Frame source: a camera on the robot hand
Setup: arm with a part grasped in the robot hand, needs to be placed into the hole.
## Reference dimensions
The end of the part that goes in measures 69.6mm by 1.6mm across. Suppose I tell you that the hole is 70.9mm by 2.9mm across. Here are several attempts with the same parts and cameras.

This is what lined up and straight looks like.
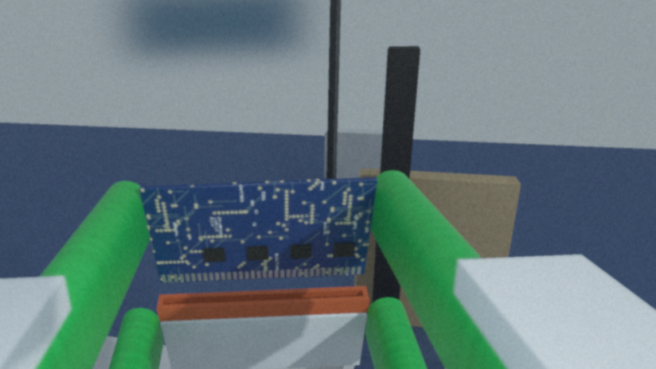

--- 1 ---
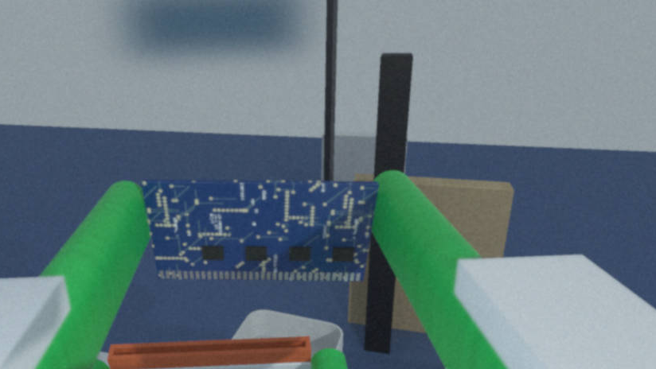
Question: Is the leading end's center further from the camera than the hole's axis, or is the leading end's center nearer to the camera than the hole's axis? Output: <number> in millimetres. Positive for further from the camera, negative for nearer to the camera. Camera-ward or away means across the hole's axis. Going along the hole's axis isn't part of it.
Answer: 3

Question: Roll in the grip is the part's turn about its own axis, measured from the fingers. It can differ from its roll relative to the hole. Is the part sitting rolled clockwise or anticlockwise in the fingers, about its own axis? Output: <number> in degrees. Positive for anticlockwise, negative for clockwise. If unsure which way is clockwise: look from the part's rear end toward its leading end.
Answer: -3

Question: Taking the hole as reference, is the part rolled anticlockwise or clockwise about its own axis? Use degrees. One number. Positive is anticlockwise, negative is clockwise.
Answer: -3
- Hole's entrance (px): [209, 347]
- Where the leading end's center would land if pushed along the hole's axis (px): [262, 334]
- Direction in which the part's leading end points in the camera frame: [0.00, 0.82, 0.57]
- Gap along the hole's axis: 30 mm

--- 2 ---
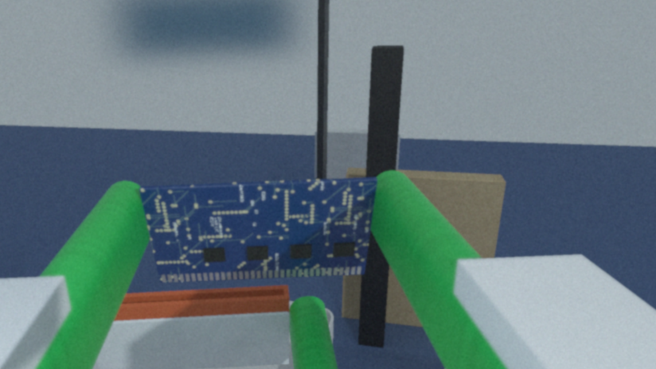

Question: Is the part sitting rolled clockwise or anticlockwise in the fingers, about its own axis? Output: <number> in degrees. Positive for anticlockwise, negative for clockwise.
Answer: 0

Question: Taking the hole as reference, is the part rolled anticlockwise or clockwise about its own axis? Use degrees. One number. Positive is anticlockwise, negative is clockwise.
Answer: -1
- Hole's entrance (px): [183, 297]
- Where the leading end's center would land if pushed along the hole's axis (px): [263, 295]
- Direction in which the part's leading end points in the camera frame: [0.02, 0.80, 0.60]
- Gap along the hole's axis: 9 mm

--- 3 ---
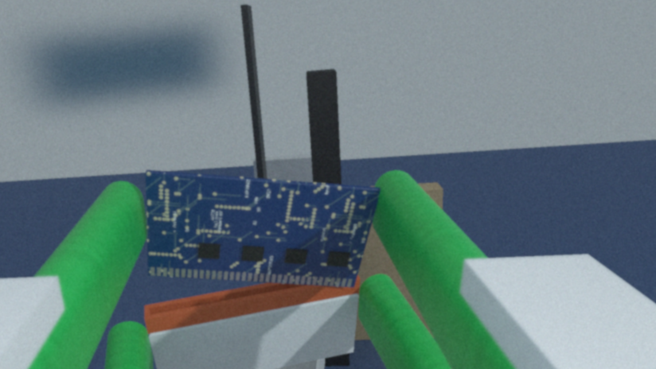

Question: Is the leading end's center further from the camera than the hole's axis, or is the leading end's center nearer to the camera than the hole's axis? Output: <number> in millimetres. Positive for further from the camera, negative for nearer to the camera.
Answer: 0

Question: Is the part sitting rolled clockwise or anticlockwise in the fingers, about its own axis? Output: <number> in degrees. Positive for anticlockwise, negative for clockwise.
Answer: 0

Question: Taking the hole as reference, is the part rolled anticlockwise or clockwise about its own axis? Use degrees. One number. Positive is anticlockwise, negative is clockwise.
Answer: -11
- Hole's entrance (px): [254, 291]
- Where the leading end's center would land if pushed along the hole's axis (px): [253, 291]
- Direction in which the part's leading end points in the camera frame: [-0.11, 0.84, 0.53]
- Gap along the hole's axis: 5 mm
